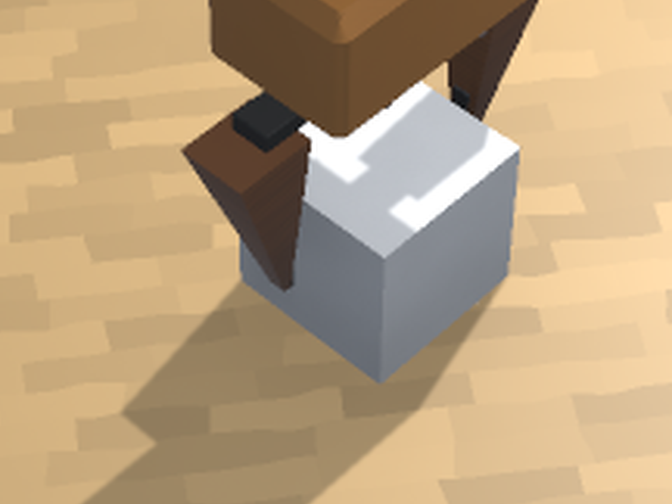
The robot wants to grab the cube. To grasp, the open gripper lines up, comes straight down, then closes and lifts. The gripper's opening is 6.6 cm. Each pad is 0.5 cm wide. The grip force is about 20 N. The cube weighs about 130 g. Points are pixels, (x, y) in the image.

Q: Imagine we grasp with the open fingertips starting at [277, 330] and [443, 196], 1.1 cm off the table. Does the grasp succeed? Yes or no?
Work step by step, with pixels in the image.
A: Way in: clear.
The fingers overlap it by 4.1 cm from their tips.
Width at the pads: 5.1 cm
Once gripped, the pads press on it head-on.
Weight: about 130 g
Center of mass: [376, 215], 0.0 cm horizontally from the middle of where it's gripped
The pads can hold that.
Answer: Yes
